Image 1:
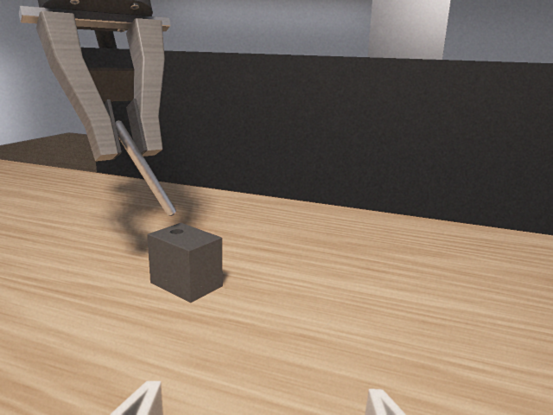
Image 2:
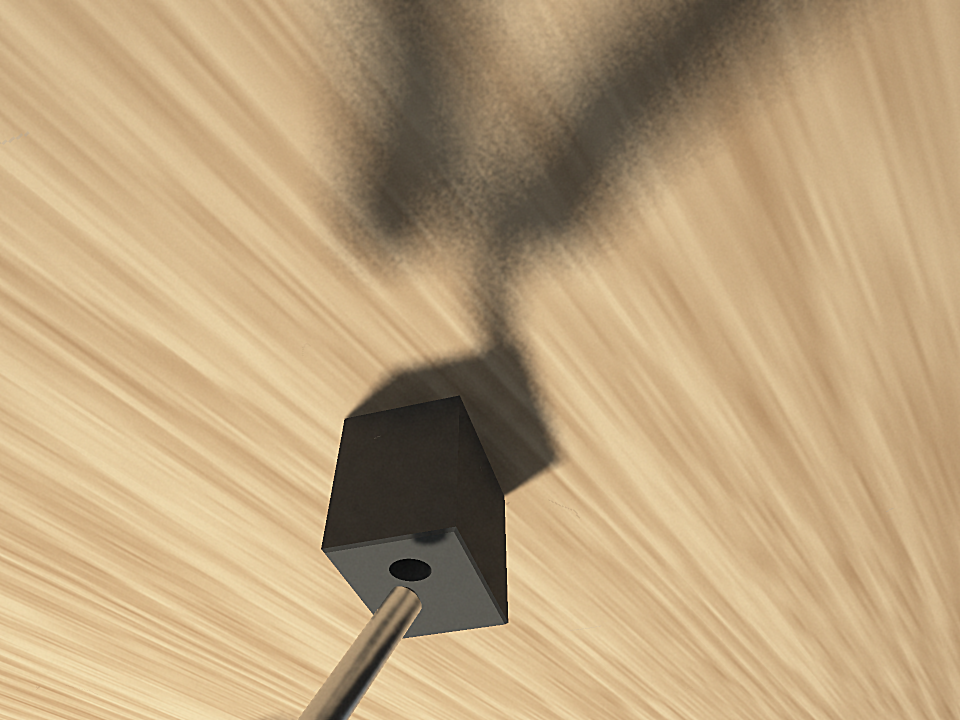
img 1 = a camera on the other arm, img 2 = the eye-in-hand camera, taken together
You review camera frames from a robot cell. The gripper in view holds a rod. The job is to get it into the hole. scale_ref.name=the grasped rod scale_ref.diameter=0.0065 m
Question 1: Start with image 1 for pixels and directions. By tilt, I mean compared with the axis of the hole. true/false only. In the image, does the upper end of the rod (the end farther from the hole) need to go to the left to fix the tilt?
false

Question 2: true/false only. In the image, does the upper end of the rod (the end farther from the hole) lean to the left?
true

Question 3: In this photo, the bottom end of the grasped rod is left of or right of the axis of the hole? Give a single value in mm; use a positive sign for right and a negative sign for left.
-2

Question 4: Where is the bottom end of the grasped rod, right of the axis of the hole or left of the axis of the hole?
Left

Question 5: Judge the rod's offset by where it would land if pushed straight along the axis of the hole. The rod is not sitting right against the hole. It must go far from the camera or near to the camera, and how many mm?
Near to the camera, by 7 mm.
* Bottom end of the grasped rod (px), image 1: (172, 214)
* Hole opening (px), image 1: (176, 231)
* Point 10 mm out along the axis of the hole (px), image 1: (176, 216)
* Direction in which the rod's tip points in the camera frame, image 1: [0.43, 0.83, 0.36]
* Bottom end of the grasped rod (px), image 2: (409, 595)
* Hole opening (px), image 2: (410, 570)
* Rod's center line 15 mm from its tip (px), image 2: (365, 658)
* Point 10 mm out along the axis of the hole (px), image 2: (406, 617)
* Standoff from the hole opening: 9 mm
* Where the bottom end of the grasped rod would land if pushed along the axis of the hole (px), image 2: (412, 551)
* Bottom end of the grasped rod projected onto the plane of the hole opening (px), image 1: (173, 227)
